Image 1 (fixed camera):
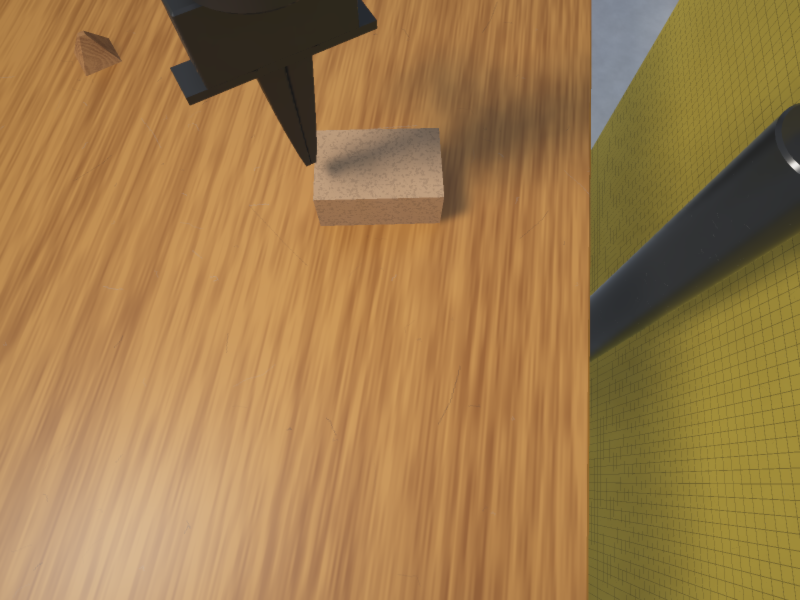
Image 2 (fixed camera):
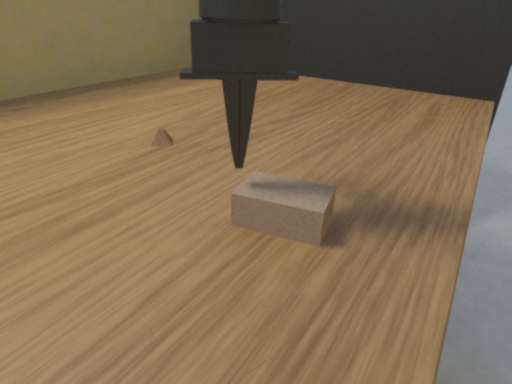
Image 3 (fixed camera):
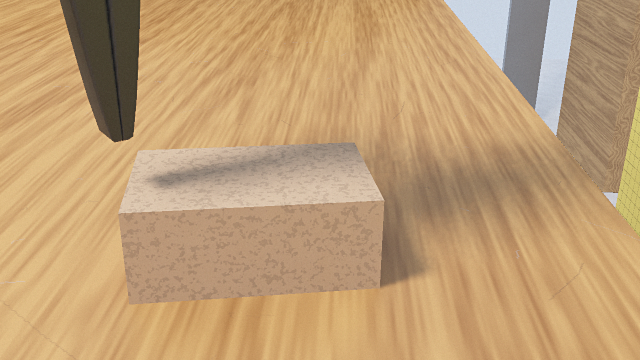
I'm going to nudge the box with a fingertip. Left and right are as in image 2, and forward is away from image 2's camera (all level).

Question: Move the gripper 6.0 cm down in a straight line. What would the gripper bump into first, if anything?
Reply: The box
